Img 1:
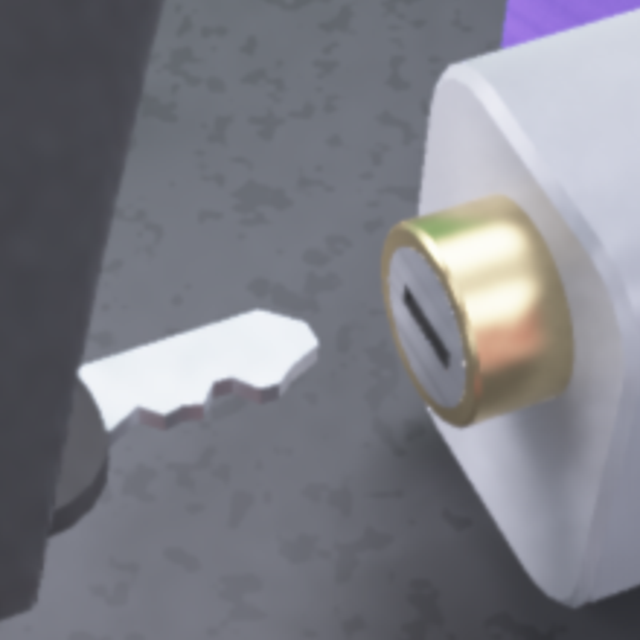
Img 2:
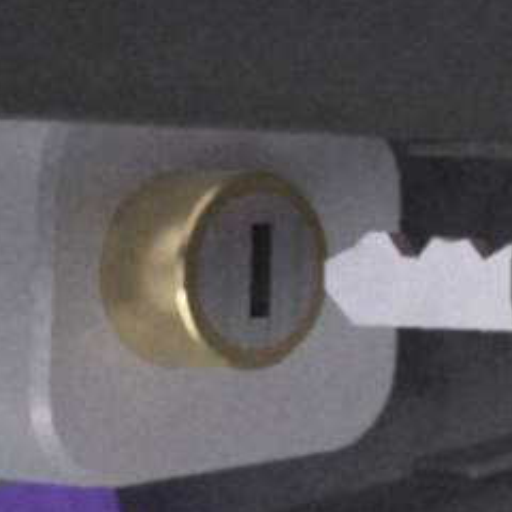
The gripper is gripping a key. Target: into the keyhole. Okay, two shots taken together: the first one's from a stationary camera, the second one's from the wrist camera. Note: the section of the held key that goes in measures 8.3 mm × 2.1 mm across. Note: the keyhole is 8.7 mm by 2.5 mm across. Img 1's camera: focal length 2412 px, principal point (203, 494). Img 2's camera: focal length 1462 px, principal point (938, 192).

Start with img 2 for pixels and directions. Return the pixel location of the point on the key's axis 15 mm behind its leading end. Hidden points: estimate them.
(479, 278)
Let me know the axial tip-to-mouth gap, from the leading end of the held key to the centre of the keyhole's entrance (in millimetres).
11 mm
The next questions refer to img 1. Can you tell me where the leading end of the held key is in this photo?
(311, 341)
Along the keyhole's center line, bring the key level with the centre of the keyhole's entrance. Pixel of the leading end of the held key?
(428, 303)
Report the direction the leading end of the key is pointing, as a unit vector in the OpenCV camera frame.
[0.92, -0.31, 0.24]
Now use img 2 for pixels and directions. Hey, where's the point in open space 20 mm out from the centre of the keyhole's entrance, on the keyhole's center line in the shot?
(443, 274)
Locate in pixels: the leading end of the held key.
(334, 275)
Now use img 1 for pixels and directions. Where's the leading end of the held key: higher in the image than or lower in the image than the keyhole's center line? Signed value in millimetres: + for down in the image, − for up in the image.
-2
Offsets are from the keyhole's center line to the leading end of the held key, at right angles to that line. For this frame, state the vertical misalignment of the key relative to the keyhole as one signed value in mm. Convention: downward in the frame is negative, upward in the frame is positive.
+2 mm
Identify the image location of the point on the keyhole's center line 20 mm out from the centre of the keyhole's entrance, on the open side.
(209, 398)
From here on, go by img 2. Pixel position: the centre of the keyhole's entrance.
(260, 270)
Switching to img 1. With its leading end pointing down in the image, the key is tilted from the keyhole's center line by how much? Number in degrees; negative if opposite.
0
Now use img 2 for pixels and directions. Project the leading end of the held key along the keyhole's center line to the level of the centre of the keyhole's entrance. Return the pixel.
(236, 272)
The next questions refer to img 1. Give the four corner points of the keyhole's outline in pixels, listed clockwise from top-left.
(405, 282), (451, 354), (448, 373), (403, 301)
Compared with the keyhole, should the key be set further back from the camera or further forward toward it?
Further back
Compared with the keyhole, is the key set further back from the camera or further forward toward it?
Further forward
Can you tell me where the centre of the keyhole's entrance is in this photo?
(426, 327)
